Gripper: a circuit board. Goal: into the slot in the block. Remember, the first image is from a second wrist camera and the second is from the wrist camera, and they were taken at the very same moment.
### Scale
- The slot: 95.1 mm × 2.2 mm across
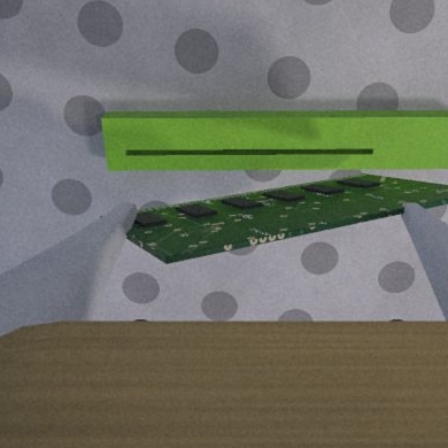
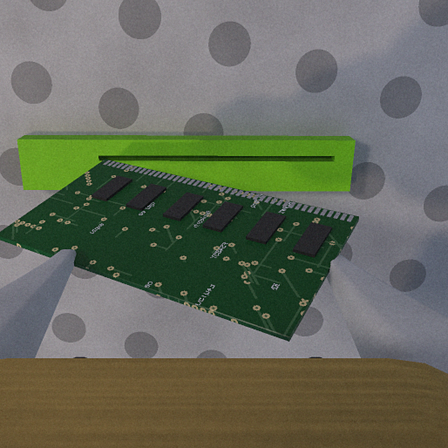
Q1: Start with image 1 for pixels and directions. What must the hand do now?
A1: Tilt the circuit board's tail end 28.2° left and 17.5° farther from the camera, pivoting on its leading end. Then guide it straight in.
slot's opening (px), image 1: (249, 152)
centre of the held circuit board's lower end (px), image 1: (248, 194)
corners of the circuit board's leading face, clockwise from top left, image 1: (108, 214), (358, 174), (359, 178), (108, 220)
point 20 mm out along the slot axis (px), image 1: (248, 171)
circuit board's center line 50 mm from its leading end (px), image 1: (344, 218)
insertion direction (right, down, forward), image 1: [-0.02, -0.41, 0.91]
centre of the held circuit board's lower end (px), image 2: (217, 186)
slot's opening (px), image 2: (216, 158)
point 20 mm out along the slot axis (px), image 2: (217, 170)
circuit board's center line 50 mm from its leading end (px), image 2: (129, 272)
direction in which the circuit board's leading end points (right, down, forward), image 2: [0.50, -0.54, 0.68]
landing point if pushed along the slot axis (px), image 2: (215, 158)
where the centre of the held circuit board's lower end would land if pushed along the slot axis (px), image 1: (250, 152)
